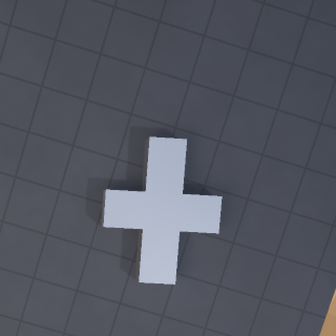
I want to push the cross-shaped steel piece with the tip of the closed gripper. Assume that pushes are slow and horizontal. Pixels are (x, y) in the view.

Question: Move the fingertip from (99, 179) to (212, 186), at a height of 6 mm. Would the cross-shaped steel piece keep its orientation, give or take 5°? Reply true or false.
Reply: false
